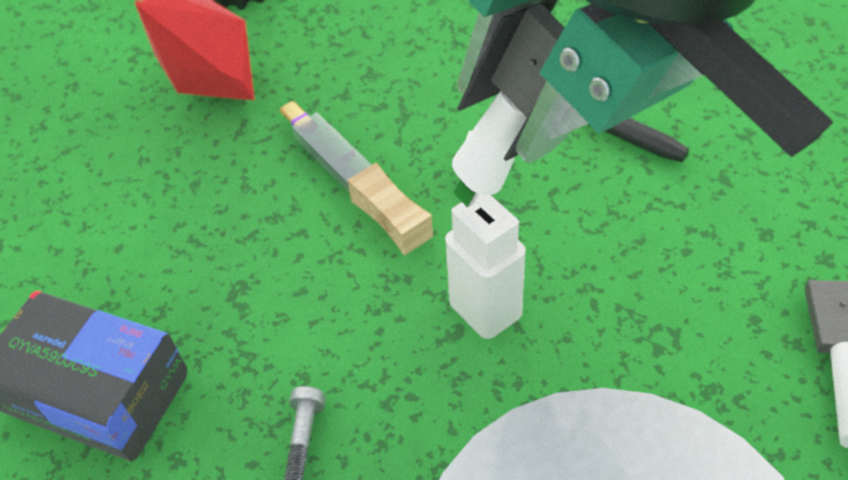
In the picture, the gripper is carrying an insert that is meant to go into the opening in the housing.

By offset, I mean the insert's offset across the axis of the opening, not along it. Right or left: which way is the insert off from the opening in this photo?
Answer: It's off to the left.

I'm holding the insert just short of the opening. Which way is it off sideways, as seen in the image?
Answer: Left.

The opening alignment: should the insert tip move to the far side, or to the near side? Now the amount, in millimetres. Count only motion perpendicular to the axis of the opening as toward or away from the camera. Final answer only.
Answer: near side, 3.5 mm

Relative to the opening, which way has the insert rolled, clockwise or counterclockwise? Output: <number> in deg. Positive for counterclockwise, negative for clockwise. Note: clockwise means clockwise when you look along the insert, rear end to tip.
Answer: 3

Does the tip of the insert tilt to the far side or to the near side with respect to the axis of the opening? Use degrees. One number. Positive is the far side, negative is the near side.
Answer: 1

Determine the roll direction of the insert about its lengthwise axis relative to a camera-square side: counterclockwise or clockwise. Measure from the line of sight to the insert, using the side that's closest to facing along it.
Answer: clockwise

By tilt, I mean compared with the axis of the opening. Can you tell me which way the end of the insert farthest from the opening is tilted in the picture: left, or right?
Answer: Right

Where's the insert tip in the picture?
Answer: x=462, y=199

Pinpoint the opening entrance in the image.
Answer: x=484, y=215

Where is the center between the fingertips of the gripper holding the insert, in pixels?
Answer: x=505, y=123

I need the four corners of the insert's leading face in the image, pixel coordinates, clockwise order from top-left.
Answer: x=453, y=192, x=458, y=190, x=472, y=205, x=467, y=208

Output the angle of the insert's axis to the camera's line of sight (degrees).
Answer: 43°

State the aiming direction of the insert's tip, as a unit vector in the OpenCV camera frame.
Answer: [-0.31, 0.56, 0.77]

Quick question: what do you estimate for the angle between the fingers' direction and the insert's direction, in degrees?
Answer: 0°

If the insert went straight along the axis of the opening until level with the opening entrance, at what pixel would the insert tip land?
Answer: x=463, y=205

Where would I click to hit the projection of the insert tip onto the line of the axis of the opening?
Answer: x=484, y=209

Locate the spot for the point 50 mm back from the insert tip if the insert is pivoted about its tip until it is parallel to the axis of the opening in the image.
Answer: x=456, y=46

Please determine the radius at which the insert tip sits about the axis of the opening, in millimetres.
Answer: 6.5 mm
